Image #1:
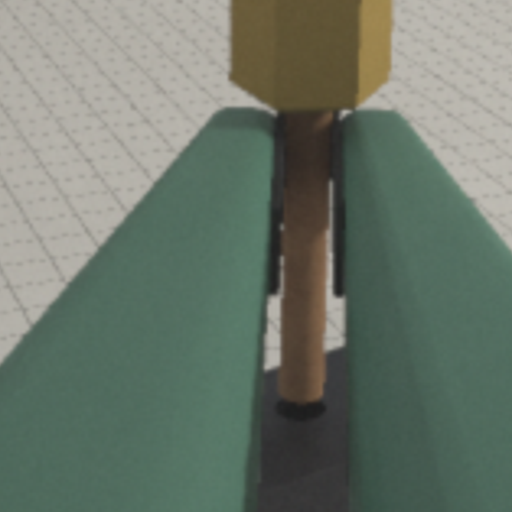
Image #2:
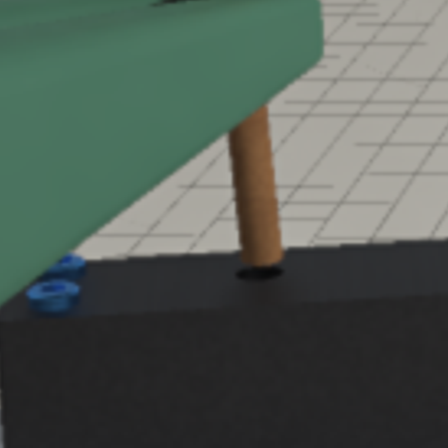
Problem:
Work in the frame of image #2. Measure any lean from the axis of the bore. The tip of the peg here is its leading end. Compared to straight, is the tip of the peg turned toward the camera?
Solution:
No
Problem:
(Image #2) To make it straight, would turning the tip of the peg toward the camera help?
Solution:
Yes
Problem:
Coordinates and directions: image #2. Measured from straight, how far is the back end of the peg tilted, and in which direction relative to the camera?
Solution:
4°, toward the camera
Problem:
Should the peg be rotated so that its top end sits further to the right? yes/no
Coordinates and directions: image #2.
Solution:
yes
